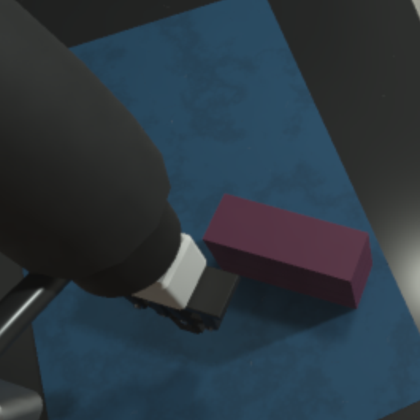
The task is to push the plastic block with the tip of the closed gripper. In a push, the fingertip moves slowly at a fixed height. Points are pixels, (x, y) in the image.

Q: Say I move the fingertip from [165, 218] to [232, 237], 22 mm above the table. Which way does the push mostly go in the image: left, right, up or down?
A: right

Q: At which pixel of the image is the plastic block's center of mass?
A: [291, 252]

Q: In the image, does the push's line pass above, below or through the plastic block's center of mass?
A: Through it

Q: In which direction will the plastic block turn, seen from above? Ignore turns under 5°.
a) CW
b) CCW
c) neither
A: c
